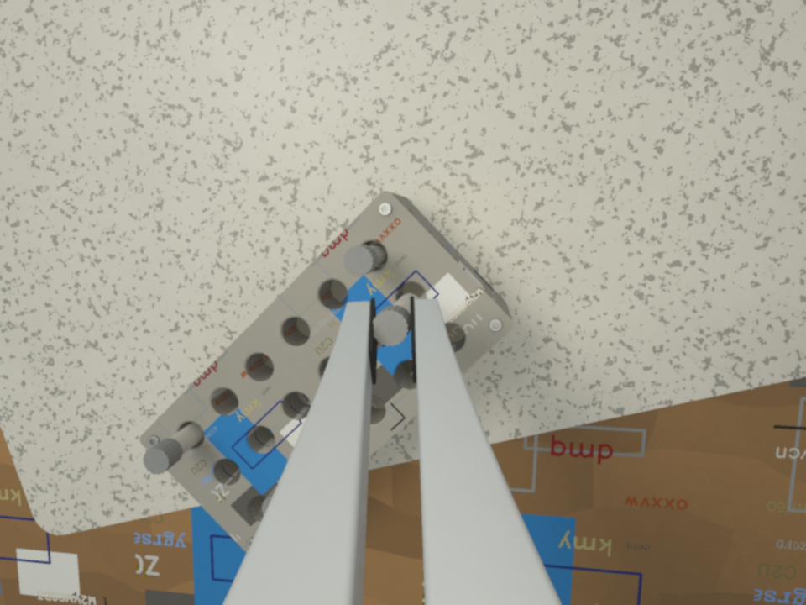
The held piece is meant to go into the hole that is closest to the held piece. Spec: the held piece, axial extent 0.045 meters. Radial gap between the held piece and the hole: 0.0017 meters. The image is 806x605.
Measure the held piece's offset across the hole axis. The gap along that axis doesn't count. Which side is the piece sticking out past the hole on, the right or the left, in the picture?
right
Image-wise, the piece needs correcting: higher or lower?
Higher
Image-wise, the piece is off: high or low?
Low
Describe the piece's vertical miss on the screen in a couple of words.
Too far down
